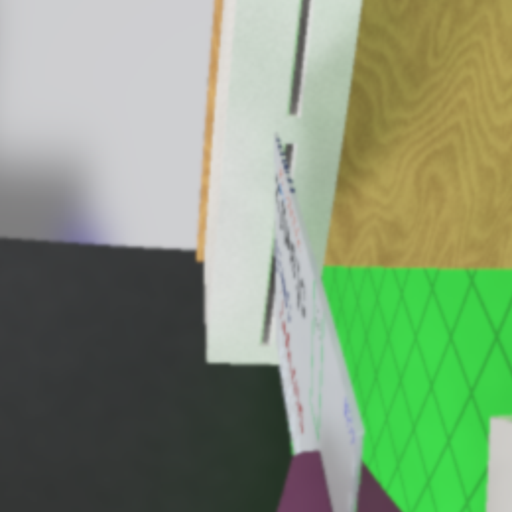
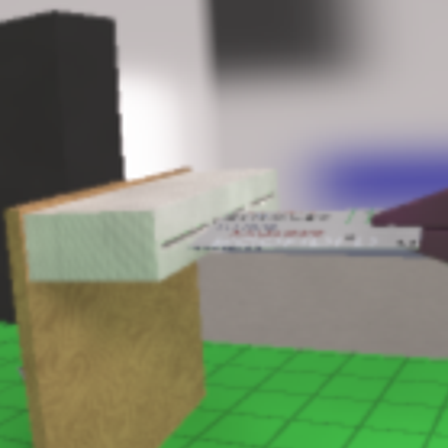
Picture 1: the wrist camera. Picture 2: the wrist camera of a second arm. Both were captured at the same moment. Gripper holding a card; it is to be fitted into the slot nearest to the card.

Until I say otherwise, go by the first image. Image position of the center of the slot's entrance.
[276, 252]
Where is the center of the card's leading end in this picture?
[277, 244]
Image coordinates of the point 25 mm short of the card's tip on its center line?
[290, 308]
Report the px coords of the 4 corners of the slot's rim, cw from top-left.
[285, 146], [293, 147], [269, 343], [262, 343]
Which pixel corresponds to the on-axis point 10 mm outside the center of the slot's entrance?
[281, 275]
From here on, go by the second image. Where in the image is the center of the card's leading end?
[207, 229]
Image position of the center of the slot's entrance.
[187, 235]
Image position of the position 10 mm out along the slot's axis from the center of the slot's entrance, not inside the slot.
[211, 234]
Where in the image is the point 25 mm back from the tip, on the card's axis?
[267, 228]
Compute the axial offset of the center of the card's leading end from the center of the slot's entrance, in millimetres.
7
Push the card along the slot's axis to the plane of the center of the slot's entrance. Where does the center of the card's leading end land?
[192, 229]
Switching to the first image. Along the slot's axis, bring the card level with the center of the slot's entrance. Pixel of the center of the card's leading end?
[274, 230]
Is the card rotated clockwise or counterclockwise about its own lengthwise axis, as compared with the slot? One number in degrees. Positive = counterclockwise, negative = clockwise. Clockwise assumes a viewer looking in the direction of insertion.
7
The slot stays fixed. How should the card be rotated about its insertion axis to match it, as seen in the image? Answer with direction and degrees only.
clockwise 7 degrees
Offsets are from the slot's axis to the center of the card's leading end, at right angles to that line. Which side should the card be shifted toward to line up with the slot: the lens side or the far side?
the far side
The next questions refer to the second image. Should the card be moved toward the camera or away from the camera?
toward the camera
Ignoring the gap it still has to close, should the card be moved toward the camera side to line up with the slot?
Yes
